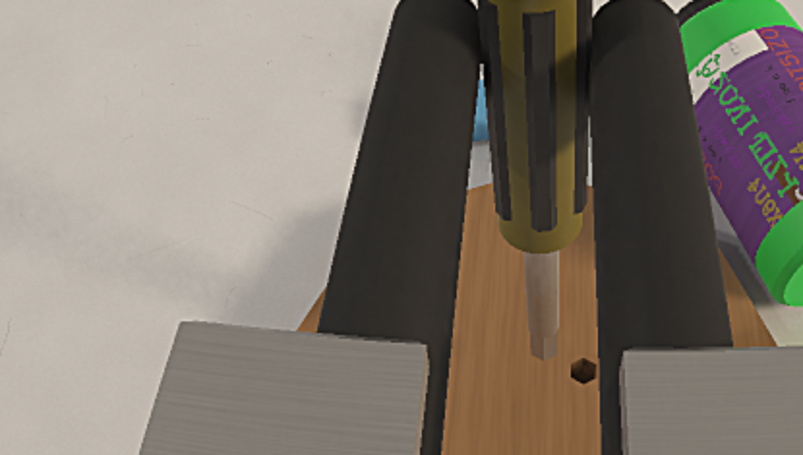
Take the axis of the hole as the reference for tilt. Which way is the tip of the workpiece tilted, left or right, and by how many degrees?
Right, 3 degrees
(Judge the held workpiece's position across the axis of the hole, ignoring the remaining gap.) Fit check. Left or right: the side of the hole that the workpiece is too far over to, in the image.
Left
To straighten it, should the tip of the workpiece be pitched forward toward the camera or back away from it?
The tip should be pitched back away from the camera.
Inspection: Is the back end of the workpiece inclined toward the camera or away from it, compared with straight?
The back end is inclined 3° away from the camera.
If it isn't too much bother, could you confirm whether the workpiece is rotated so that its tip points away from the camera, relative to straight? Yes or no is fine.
No
